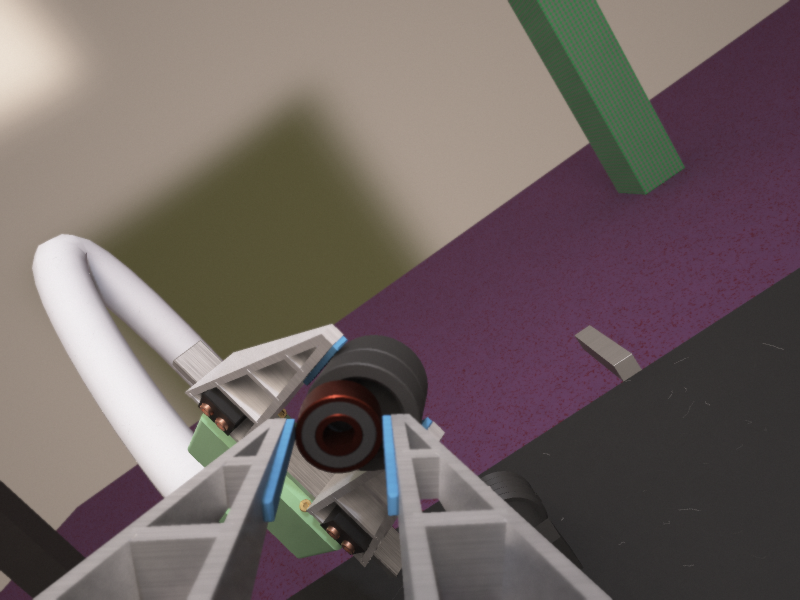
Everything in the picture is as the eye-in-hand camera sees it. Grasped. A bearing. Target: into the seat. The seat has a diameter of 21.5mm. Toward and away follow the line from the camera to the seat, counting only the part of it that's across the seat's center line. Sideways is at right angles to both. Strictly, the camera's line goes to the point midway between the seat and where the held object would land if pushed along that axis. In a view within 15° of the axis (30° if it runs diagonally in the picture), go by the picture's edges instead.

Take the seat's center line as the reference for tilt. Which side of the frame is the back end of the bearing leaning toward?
Right
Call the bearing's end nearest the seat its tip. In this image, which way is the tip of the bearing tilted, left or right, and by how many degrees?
Left, 11 degrees
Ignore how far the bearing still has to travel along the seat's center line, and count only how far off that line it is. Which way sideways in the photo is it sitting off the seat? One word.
left
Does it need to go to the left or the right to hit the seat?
right
